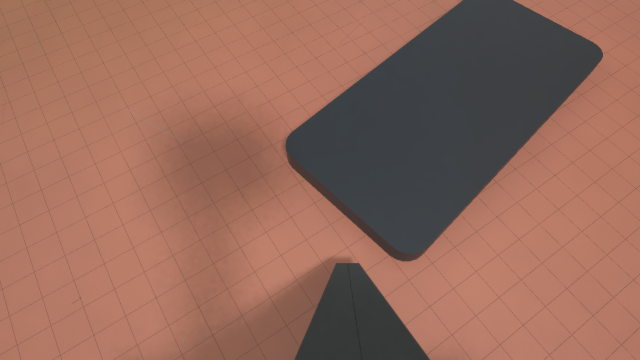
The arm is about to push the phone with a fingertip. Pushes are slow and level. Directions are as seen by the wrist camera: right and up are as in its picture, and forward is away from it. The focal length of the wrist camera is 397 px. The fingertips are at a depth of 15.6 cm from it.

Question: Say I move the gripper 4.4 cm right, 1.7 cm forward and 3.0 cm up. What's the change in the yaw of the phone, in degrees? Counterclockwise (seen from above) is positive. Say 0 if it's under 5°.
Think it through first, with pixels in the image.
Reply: The push goes from (347, 269) to (444, 190).
In the image, it goes mostly right.
The center of mass is at (452, 100).
The push's line passes below the center of mass.
Pushing right, below the center of mass, turns it counterclockwise.
Answer: 10

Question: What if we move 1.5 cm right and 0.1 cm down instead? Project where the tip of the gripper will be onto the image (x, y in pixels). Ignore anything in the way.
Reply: (386, 272)
